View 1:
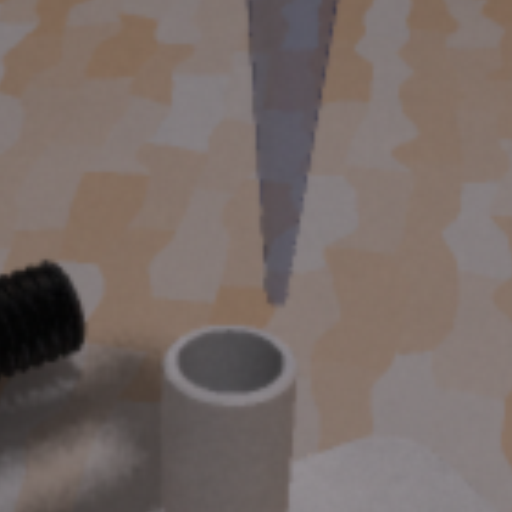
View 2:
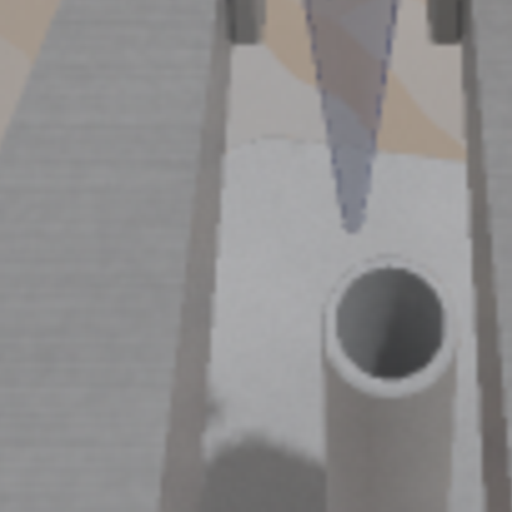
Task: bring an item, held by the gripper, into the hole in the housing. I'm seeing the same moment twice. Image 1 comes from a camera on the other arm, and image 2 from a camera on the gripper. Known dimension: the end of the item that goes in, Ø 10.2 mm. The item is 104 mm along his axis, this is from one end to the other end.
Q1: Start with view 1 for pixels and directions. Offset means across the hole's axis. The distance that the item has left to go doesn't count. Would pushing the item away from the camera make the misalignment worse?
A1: Yes
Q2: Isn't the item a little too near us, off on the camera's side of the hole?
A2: No
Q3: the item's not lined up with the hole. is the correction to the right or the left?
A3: to the left
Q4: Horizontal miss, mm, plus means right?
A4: 4.5 mm
